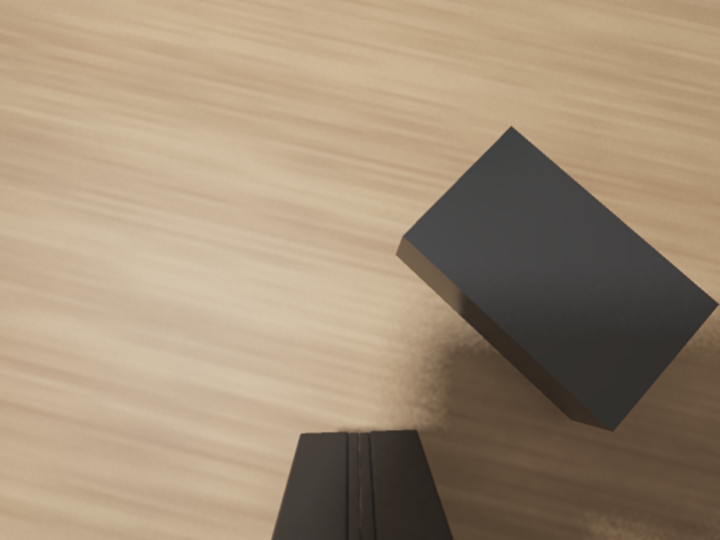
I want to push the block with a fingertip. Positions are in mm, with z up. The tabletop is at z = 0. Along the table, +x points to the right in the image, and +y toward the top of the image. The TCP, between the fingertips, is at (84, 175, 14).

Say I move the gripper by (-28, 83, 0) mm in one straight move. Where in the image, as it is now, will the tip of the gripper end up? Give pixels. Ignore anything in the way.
(233, 73)

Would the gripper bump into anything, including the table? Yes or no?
No

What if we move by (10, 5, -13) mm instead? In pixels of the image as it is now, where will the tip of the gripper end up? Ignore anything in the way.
(406, 429)
